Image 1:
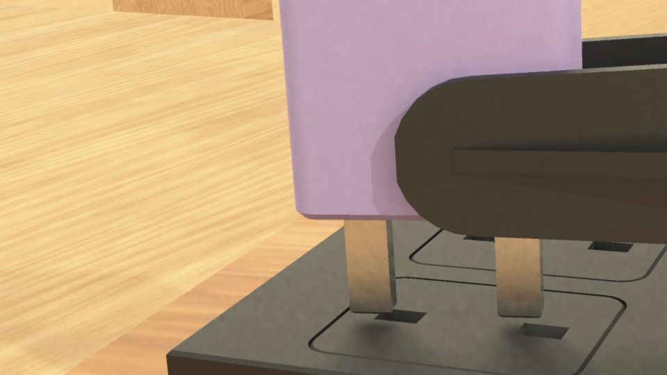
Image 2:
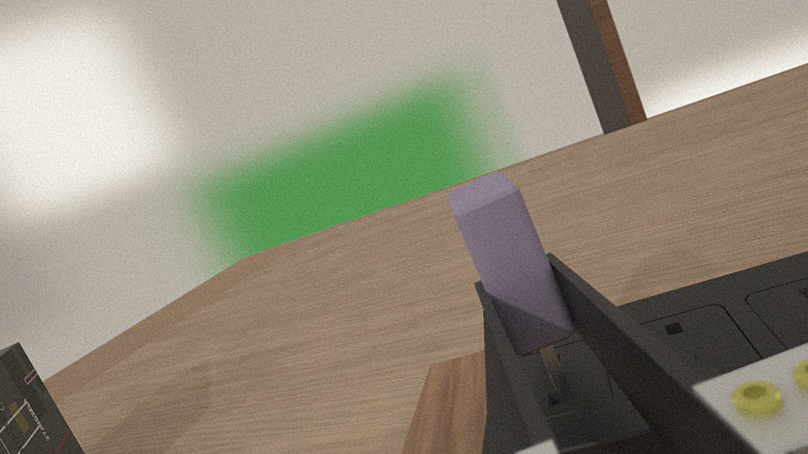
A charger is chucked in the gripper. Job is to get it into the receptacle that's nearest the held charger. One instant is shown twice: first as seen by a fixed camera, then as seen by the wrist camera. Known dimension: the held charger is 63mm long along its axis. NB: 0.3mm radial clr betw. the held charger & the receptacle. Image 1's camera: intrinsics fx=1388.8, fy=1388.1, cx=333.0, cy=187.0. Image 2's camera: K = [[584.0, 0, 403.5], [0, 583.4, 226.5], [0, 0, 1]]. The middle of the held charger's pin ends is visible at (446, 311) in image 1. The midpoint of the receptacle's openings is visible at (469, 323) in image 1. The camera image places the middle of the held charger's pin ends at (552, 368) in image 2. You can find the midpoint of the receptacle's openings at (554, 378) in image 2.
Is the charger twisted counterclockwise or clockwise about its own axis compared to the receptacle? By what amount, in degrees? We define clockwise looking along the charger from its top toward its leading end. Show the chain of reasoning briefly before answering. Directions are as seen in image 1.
Across its leading end, its midline runs from (353, 309) to (542, 314)
Matched to the receptacle, that would run from (359, 302) to (538, 321)
So it's rolled about 11° counterclockwise
So: Counterclockwise, 11°
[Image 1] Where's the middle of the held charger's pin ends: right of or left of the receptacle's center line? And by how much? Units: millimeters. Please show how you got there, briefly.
Leading end at (446, 311), receptacle at (469, 323)
Gap along the axis ≈ 1.3 mm
Pushed straight in, it lands at (446, 320)
Its miss has a component of 22.7 px left
Scale that way ≈ 6.81 px/mm
Offset = 22.7 / 6.81 = 3.3 mm
So: Left, 3.3 mm
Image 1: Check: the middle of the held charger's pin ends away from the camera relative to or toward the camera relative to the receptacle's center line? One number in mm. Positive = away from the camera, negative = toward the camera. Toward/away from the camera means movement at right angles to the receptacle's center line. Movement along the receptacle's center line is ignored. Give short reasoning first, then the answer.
Image 1: leading end at (446, 311), receptacle at (469, 323)
Image 2: leading end at (552, 368), receptacle at (554, 378)
Let g be the gap along the axis, d the offset away from image 1's camera, and s the offset to the right in image 1
s ≈ -3.3 mm
In image 1 it looks 1.8 mm out along the axis: 0.93 g + 0.37 d = 1.8
In image 2 it looks 0.8 mm across the axis (right is positive): 0.98 d + 0.21 s = 0.8
Solving: g = 1.3 mm, d = 1.5 mm
So: 1.5
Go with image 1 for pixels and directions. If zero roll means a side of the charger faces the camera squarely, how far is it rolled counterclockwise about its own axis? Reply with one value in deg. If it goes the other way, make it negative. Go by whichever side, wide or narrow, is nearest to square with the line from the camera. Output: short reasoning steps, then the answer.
Across its leading end, its midline runs from (353, 309) to (542, 314)
Square to the camera, that would run from (351, 315) to (543, 307)
So it's rolled about 10° clockwise
So: -10
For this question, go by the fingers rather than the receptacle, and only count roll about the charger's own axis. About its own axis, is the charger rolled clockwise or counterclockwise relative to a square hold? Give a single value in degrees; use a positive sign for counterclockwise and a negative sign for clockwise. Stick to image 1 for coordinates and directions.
-2
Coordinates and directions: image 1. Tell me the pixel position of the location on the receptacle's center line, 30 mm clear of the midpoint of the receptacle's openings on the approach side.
(461, 124)
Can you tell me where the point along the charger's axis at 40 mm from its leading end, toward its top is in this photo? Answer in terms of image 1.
(433, 45)
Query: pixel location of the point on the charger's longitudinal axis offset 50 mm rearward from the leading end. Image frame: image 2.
(494, 227)
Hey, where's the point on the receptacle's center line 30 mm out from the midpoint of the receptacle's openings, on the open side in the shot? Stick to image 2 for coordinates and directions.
(519, 293)
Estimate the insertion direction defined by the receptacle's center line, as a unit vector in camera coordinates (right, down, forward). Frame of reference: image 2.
[0.39, 0.90, 0.18]
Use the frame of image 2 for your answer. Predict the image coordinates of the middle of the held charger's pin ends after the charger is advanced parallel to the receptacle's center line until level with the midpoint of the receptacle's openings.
(554, 372)
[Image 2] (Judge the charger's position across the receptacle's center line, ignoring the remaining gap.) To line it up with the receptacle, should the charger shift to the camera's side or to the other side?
the camera's side
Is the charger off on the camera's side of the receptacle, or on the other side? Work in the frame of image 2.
the other side
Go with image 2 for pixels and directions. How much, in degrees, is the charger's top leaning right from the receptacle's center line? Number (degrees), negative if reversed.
-1
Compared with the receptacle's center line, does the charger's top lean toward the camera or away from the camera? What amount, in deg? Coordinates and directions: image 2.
0°
